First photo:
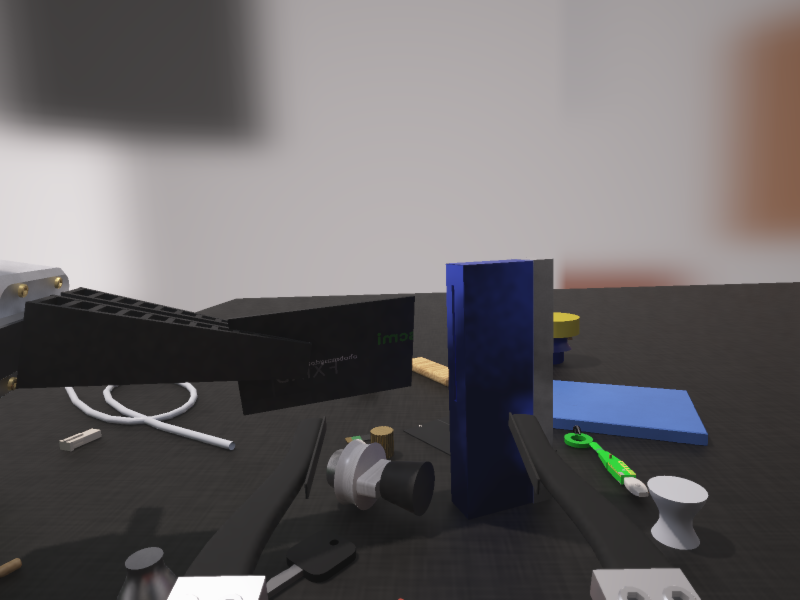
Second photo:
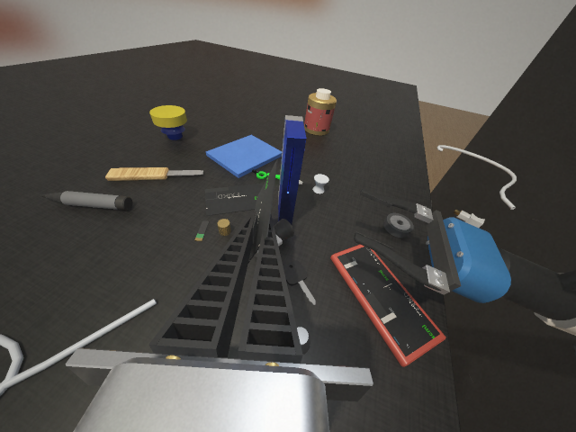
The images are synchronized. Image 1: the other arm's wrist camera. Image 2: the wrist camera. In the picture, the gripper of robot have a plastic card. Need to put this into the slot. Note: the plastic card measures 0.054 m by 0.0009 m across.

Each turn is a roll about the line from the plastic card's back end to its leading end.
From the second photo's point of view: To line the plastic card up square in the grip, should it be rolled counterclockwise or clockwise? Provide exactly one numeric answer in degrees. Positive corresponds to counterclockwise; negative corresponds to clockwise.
20
